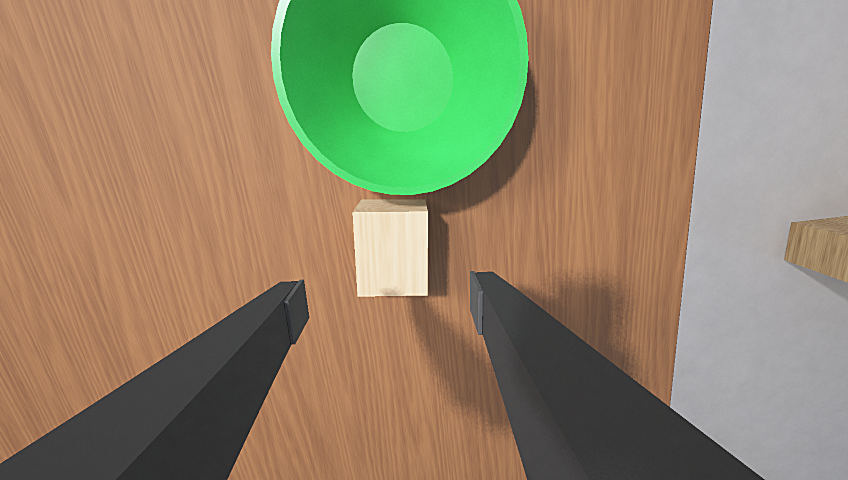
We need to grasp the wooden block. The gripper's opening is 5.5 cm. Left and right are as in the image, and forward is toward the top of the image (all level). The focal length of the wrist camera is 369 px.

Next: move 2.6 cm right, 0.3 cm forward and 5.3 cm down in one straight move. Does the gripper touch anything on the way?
No.

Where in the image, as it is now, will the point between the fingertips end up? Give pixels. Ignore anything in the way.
[450, 240]

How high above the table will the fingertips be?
4.4 cm
